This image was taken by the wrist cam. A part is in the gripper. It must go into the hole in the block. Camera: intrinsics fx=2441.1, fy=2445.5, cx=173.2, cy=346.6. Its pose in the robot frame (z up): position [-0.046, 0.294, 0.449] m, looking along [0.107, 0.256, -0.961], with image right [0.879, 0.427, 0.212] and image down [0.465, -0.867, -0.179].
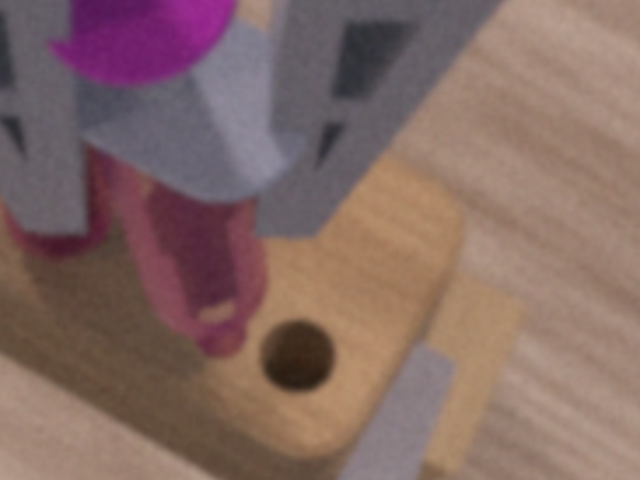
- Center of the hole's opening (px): [297, 356]
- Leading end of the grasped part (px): [220, 333]
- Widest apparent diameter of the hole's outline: 79 px
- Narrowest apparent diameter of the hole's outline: 75 px
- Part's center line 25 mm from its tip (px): [199, 250]
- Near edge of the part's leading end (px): [216, 359]
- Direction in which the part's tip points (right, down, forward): [0.08, 0.25, 0.97]
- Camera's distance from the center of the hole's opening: 21.5 cm
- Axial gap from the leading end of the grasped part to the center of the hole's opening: 6 mm
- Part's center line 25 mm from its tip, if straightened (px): [230, 239]
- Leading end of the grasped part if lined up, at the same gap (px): [301, 337]
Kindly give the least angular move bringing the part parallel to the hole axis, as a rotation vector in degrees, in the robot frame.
[-4, 4, -1]
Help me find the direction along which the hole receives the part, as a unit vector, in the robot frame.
[0.22, 0.00, -0.97]
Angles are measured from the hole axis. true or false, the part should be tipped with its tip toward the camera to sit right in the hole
true
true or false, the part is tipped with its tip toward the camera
false
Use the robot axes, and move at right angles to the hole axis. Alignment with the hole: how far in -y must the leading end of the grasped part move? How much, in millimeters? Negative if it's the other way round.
-3
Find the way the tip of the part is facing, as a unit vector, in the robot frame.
[0.29, 0.07, -0.95]
